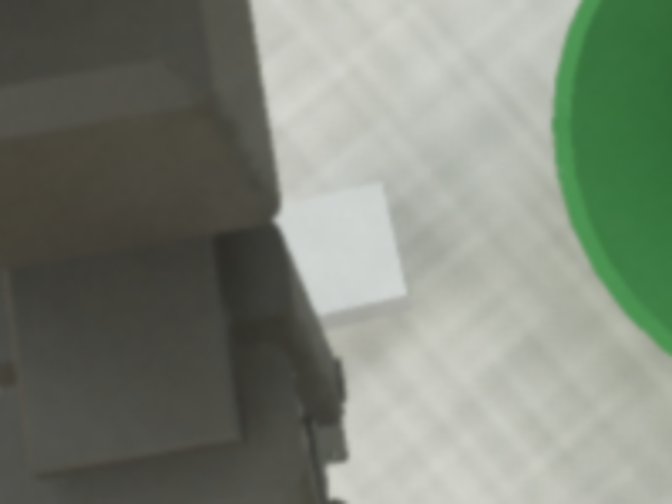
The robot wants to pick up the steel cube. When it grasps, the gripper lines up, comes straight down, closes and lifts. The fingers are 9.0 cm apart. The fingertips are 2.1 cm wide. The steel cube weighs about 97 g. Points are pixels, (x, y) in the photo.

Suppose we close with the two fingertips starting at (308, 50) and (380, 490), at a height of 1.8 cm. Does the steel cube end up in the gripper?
Yes
